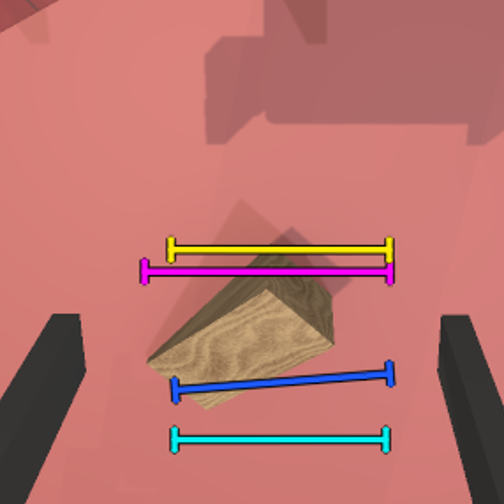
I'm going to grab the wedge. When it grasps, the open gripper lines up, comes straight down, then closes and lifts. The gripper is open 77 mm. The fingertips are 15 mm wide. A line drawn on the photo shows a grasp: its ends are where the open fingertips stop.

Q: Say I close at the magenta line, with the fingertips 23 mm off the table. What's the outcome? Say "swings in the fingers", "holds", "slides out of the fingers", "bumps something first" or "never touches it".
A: slides out of the fingers
